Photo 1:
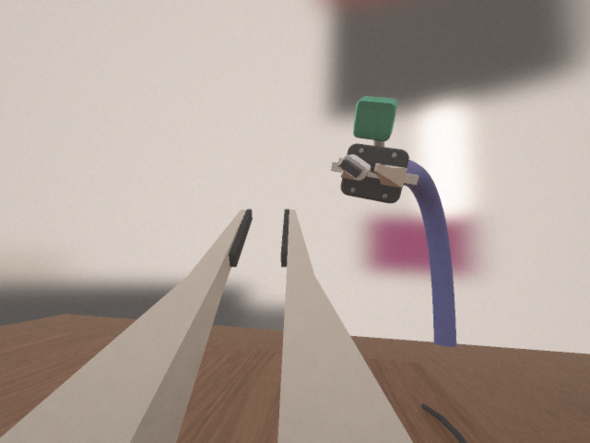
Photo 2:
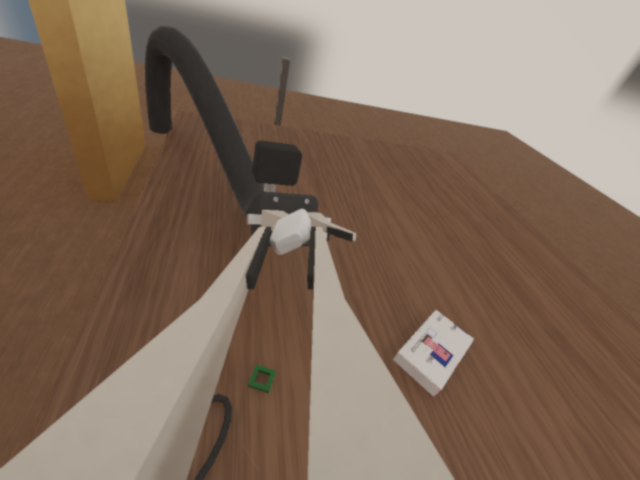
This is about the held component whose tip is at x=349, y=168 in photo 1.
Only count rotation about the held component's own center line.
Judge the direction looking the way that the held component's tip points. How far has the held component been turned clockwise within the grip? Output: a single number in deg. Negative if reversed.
-25.8

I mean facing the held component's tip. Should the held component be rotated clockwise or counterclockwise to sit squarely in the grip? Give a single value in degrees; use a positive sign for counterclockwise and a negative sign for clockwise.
25.8

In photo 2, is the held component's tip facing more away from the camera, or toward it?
Away
